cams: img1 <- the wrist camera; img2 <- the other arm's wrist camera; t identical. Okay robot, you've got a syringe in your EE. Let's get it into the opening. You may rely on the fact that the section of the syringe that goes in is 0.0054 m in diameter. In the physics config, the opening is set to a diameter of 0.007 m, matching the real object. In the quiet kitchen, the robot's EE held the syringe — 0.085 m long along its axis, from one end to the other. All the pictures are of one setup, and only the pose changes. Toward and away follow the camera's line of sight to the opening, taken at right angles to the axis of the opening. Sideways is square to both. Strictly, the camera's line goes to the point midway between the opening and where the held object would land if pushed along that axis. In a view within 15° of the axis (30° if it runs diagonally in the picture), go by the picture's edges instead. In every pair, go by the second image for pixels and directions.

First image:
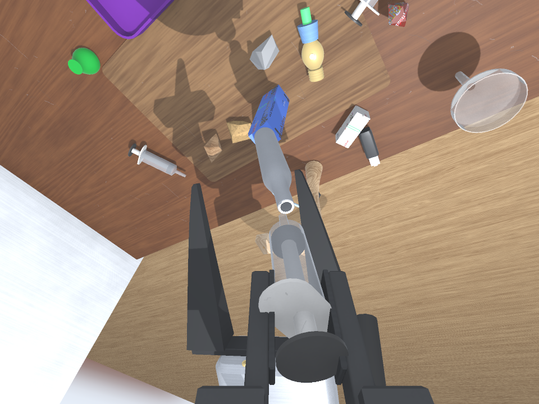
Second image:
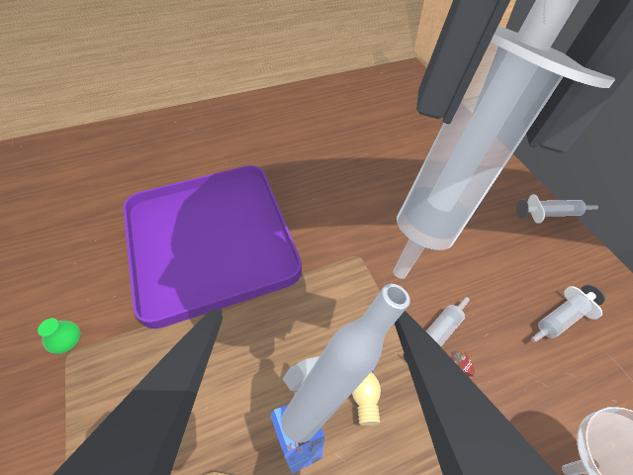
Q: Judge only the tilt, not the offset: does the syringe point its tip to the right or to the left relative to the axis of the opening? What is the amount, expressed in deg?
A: right, 4.7 degrees
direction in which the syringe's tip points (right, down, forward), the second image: [-0.26, 0.74, 0.62]

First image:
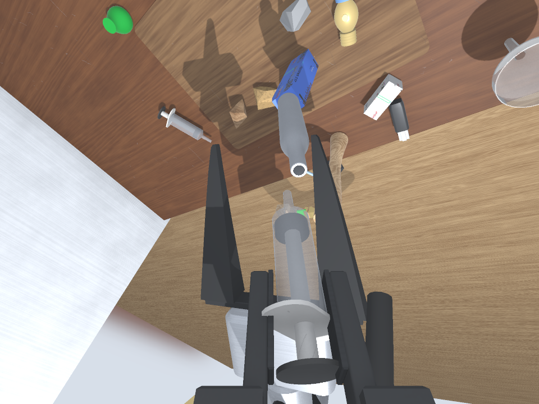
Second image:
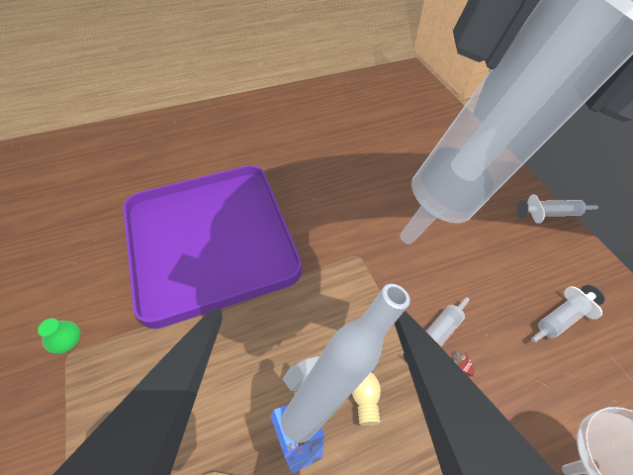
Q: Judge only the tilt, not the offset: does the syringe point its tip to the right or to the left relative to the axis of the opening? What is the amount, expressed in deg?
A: left, 4.7 degrees
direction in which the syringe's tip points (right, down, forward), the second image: [-0.31, 0.57, 0.76]

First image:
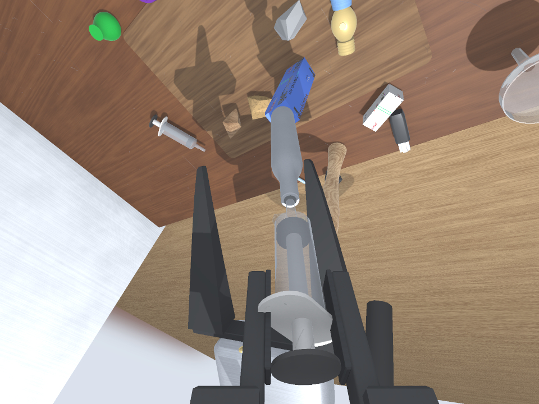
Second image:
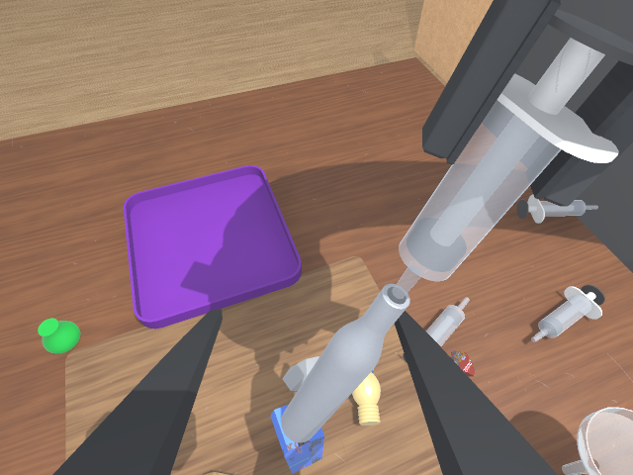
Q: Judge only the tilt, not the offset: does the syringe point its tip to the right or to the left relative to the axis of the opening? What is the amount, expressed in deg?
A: 0.0 degrees
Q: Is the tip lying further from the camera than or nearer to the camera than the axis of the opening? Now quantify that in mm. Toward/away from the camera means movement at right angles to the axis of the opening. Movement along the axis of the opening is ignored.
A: 0.0 mm
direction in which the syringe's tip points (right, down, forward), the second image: [-0.29, 0.67, 0.68]

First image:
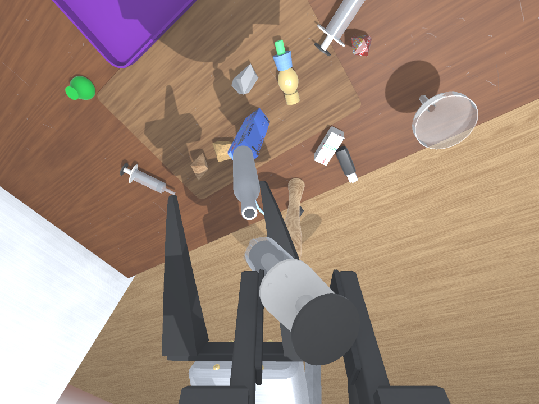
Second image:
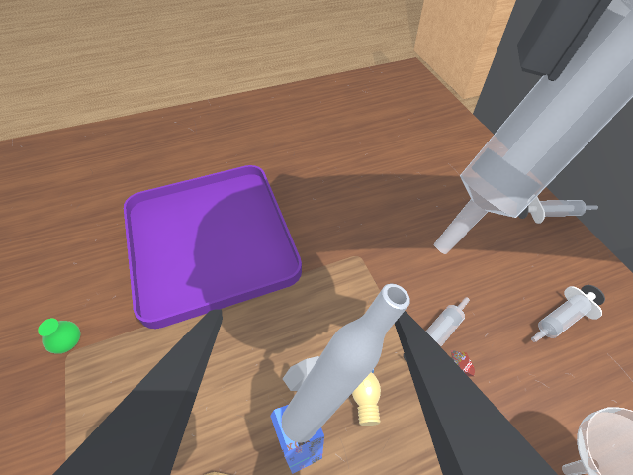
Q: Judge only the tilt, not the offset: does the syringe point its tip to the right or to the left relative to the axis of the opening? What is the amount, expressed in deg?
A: left, 3.6 degrees
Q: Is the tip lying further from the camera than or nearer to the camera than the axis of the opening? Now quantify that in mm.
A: nearer, 3.0 mm
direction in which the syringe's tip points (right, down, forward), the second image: [-0.52, 0.74, 0.43]

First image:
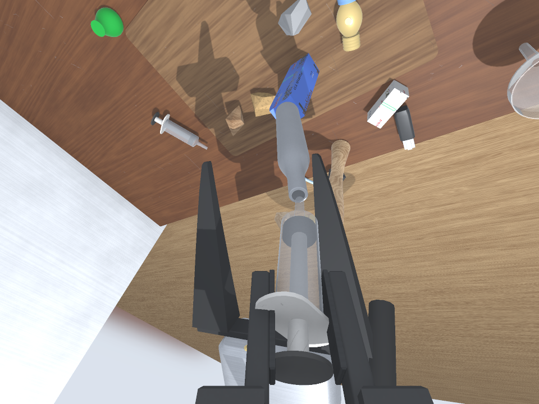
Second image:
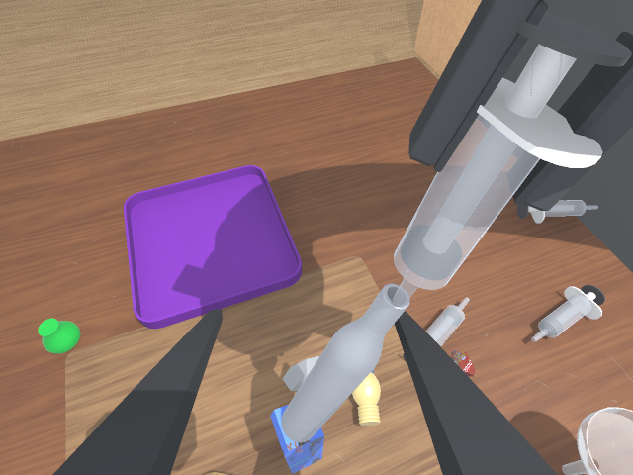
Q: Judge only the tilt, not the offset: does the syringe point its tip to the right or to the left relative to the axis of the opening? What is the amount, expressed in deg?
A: right, 3.8 degrees
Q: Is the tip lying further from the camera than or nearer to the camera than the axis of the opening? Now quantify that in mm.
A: nearer, 2.0 mm
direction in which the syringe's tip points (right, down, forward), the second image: [-0.20, 0.68, 0.71]
